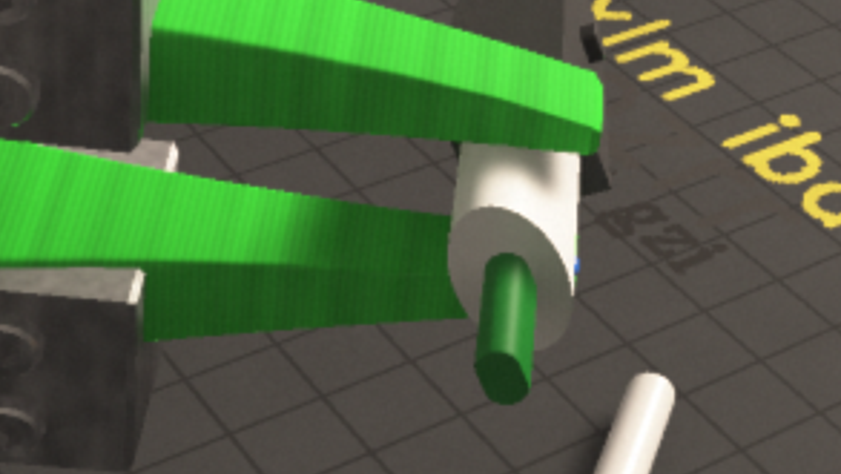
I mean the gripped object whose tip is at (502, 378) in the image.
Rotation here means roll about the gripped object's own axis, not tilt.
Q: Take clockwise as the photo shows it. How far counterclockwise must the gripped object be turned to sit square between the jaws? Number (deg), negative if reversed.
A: -25.3

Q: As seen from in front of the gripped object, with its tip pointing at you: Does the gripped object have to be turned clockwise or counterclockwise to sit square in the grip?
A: clockwise

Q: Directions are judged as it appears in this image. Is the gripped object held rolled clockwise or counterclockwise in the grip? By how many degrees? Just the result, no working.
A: counterclockwise, 25.3°
